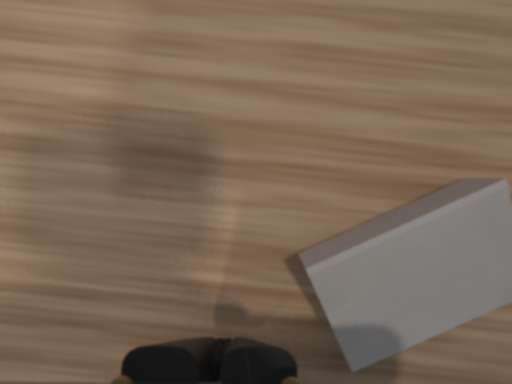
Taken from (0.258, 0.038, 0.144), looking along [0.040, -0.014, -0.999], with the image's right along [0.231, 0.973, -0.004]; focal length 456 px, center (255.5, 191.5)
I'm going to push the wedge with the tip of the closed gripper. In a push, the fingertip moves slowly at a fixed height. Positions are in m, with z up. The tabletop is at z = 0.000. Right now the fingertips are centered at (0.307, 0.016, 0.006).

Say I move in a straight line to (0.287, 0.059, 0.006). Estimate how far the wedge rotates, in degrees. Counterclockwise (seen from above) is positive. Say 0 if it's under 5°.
-23

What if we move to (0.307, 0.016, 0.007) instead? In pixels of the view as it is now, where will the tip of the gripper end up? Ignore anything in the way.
(223, 347)
